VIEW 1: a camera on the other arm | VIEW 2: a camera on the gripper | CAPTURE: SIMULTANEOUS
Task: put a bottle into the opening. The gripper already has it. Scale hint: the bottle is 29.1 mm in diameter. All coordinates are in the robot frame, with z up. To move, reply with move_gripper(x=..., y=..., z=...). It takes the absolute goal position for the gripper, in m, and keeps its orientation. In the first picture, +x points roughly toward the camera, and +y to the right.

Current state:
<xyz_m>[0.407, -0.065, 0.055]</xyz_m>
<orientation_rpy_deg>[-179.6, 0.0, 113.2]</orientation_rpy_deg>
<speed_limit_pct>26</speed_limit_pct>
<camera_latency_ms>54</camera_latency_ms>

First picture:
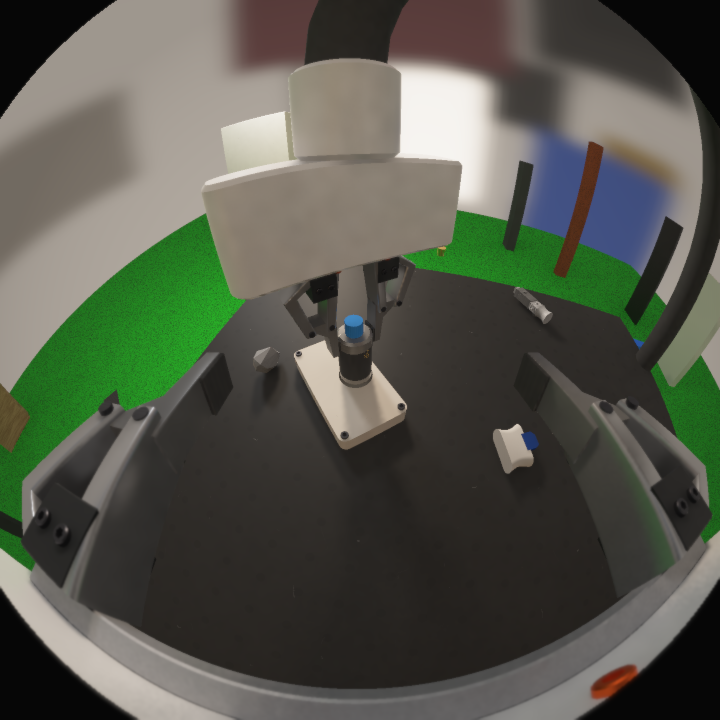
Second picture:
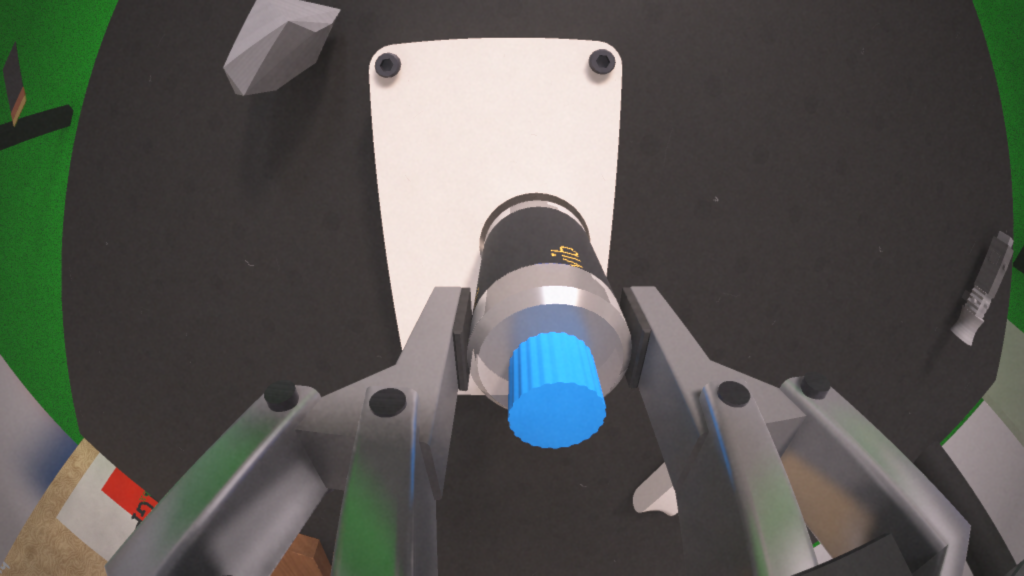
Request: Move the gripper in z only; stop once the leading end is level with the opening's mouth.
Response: move_gripper(x=0.407, y=-0.065, z=0.054)
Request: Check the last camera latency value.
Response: 54 ms
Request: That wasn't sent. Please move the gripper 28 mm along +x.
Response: move_gripper(x=0.435, y=-0.065, z=0.055)
